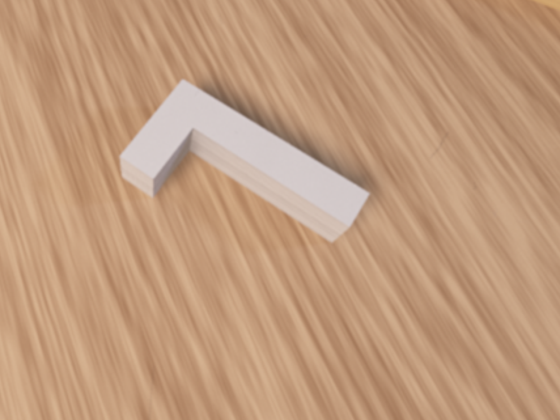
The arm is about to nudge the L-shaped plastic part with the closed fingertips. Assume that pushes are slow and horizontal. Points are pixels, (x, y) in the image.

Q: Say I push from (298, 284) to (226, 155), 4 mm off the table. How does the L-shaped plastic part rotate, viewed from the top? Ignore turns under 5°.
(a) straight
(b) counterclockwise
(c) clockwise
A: b
